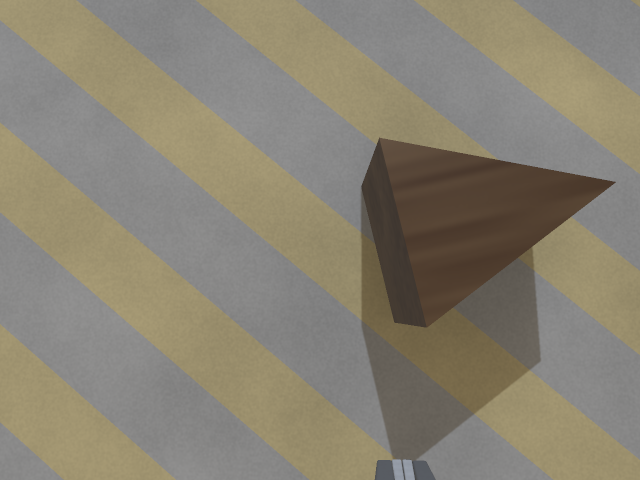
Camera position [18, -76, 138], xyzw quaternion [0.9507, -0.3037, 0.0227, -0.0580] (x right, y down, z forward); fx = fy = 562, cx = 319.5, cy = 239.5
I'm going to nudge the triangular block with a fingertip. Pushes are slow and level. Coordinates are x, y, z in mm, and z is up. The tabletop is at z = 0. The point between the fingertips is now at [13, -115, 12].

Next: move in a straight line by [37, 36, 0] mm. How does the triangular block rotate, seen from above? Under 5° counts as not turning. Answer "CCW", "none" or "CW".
CW

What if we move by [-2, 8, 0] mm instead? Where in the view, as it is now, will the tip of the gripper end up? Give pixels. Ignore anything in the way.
[368, 447]
